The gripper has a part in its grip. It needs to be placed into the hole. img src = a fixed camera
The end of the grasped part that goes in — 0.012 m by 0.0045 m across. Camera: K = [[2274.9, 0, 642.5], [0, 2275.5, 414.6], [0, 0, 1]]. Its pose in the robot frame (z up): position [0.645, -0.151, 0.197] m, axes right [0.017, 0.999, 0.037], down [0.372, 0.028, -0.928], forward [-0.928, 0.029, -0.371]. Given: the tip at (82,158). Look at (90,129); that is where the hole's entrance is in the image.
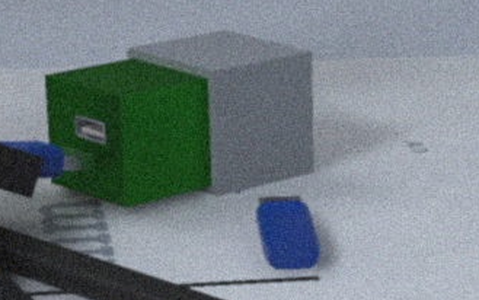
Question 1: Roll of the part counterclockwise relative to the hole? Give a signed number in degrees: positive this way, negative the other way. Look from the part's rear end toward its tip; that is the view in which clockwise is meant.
0

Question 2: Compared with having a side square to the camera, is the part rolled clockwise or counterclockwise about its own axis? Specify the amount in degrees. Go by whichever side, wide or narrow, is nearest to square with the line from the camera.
Clockwise, 12°

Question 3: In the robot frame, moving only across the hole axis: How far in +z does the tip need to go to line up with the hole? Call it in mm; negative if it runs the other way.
8.9

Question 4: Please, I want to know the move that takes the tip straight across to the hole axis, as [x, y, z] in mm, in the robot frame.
[1.7, 2.0, 8.9]

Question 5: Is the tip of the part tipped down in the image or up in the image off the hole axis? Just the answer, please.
Down

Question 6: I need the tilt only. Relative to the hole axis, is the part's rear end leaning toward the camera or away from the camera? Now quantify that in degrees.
Toward, 3°

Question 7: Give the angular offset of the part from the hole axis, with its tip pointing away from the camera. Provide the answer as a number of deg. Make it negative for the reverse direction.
3

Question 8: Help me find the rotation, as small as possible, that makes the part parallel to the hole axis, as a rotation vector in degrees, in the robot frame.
[6, 7, 0]

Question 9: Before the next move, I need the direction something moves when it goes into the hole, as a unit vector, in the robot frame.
[-0.76, 0.65, 0.00]

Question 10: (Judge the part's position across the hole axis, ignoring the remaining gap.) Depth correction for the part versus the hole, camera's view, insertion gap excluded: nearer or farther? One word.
nearer

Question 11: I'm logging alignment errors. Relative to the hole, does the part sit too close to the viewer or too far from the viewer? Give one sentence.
It sits too far from the viewer.

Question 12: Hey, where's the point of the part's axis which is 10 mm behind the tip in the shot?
(54,159)

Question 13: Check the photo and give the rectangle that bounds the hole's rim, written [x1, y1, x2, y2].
[76, 117, 104, 142]

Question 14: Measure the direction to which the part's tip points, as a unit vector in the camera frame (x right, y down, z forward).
[0.62, -0.11, 0.78]

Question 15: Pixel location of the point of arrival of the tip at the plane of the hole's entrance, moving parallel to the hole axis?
(86,157)
